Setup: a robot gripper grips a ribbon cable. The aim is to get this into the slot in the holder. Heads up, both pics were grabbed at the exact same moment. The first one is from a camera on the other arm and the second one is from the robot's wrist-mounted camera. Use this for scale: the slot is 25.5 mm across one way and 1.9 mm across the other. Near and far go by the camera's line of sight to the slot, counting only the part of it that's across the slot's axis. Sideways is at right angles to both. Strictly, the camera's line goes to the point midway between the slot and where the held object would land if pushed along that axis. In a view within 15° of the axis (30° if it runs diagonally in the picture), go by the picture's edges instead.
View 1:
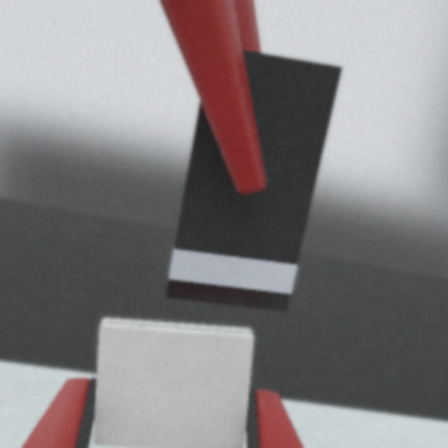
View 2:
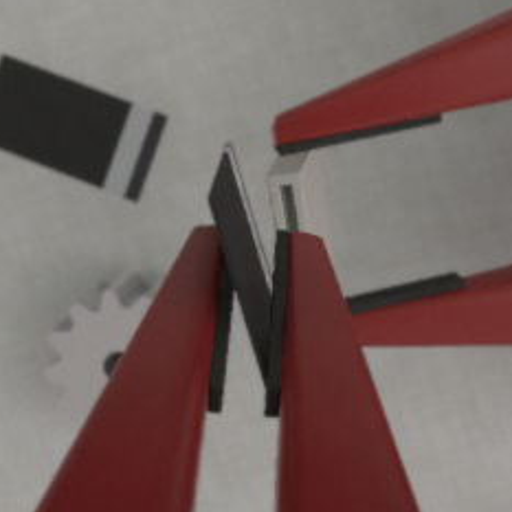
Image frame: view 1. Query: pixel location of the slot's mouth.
(177, 326)
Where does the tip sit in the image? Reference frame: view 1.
(226, 303)
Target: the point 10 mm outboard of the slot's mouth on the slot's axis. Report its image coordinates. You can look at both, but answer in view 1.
(180, 275)
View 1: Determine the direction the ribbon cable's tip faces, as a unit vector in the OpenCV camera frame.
[-0.17, 0.93, 0.33]
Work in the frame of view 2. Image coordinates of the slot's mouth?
(297, 260)
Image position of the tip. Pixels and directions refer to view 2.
(250, 216)
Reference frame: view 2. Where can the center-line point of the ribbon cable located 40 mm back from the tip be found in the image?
(242, 279)
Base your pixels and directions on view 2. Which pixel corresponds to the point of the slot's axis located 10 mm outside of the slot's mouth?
(289, 283)
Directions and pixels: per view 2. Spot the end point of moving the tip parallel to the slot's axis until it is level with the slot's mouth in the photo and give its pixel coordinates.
(254, 208)
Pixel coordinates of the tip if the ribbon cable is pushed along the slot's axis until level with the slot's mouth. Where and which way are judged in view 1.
(225, 322)
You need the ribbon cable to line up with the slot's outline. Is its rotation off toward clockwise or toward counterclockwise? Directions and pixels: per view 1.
It's off toward counterclockwise.
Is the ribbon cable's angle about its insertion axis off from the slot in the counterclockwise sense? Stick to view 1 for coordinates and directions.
Yes.
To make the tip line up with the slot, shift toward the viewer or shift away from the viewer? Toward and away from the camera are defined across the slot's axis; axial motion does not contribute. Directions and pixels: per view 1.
Toward
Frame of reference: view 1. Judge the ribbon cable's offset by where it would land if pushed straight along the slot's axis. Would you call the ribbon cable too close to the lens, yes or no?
No
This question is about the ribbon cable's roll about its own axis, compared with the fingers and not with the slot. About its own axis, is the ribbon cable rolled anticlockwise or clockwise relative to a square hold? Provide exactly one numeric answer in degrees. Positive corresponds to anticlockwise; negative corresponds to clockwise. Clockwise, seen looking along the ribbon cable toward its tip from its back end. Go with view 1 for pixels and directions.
21.5
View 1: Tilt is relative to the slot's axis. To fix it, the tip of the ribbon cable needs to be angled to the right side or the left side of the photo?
It needs to be angled to the right side.
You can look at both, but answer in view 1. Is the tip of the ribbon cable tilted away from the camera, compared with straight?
Yes
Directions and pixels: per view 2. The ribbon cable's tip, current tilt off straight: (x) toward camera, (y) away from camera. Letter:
y
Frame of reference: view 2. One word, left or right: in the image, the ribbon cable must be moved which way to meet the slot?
right
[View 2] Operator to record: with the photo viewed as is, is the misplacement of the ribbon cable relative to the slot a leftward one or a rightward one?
Leftward
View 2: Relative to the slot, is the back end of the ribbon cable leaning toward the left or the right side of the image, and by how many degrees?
Toward the right side, 4.7 degrees
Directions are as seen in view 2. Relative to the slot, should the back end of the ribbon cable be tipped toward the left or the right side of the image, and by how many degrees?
Toward the left side, 4.7 degrees
